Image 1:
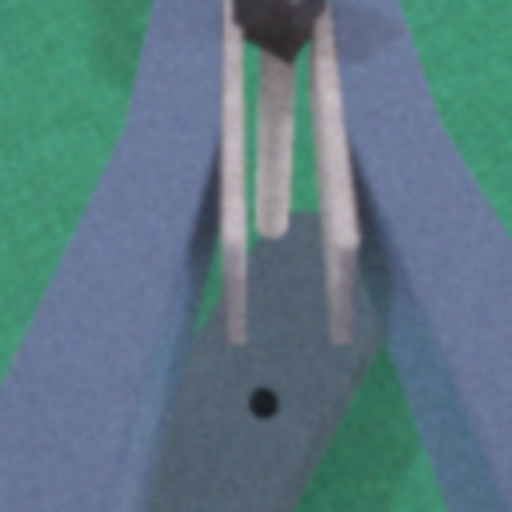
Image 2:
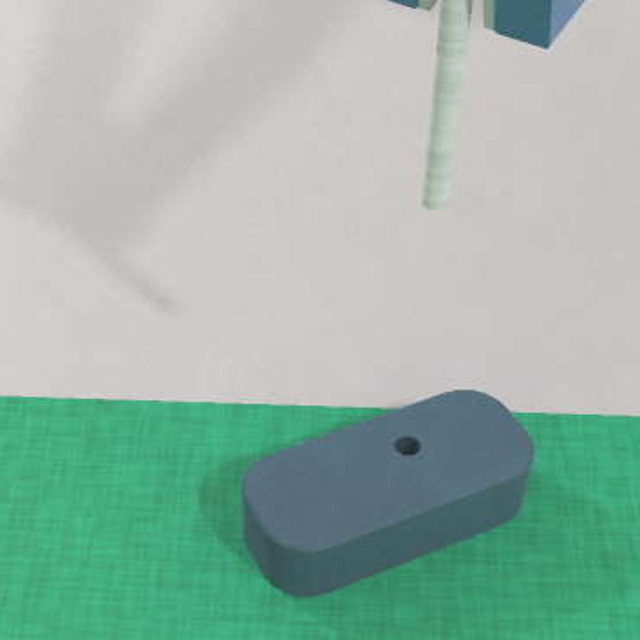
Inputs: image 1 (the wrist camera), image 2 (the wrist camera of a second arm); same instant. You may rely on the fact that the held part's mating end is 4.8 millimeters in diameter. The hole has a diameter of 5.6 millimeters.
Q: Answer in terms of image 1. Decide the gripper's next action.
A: It's lined up and straight, so push it straight in.
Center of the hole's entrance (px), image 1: (264, 402)
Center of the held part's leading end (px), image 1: (271, 223)
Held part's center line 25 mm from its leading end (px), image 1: (275, 128)
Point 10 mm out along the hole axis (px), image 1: (265, 378)
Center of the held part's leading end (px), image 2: (434, 202)
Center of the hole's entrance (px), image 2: (407, 445)
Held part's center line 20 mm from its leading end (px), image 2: (445, 102)
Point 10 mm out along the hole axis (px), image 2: (411, 412)
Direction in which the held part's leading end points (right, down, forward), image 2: [0.01, 0.63, 0.77]
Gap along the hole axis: 62.6 mm
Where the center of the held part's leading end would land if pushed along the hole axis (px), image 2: (406, 444)
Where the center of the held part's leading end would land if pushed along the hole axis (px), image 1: (266, 402)
